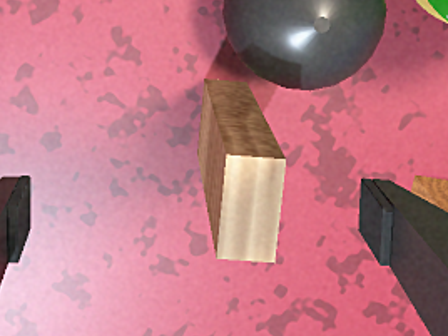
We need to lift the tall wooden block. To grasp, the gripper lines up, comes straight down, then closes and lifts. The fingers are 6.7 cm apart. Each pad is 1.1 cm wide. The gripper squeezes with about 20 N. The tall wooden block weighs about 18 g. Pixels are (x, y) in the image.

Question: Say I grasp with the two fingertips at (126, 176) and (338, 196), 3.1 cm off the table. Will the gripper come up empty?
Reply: No.
